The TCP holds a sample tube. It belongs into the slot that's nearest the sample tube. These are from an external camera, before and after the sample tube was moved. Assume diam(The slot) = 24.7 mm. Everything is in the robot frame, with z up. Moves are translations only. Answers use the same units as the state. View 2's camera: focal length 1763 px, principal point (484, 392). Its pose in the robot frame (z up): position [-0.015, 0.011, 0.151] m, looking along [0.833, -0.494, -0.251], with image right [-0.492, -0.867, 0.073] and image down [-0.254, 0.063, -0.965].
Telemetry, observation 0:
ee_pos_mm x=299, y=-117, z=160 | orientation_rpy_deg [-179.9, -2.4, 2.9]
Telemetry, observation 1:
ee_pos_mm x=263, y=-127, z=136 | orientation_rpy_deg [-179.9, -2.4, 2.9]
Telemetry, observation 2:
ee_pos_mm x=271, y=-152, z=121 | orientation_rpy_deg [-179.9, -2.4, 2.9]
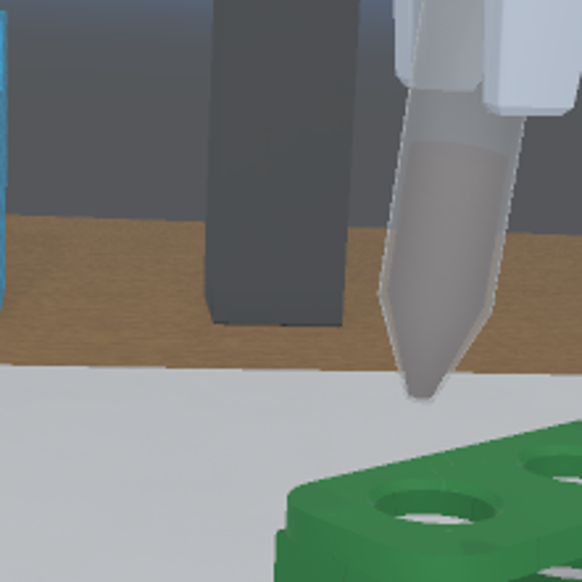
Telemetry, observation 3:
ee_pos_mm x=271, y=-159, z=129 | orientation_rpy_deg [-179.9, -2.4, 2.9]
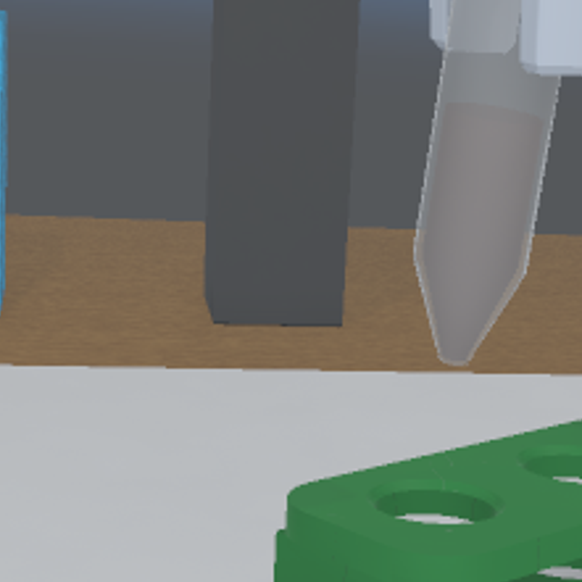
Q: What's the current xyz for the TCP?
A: x=271, y=-159, z=129

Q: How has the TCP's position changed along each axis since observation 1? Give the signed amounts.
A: x=8, y=-32, z=-7
